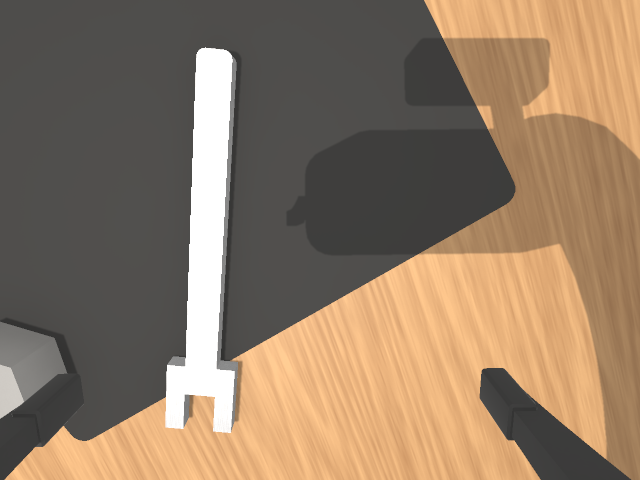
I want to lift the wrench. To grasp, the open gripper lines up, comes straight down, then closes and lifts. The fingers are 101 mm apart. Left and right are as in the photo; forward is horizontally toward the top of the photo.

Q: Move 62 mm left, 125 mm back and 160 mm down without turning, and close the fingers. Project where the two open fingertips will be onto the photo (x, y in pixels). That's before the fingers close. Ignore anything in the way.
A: (146, 420) and (289, 418)

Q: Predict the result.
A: It swings in the fingers, since they grip too far from its center of mass.

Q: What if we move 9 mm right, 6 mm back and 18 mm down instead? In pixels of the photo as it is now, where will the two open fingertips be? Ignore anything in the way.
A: (149, 373) and (483, 369)

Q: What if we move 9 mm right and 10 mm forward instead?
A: (116, 350) and (520, 345)

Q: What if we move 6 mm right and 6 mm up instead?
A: (93, 403) and (515, 398)

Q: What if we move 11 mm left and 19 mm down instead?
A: (82, 353) and (417, 348)

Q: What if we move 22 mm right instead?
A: (168, 388) and (564, 383)

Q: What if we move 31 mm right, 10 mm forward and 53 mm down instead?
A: (242, 285) and (509, 281)

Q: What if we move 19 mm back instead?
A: (91, 453) and (473, 448)
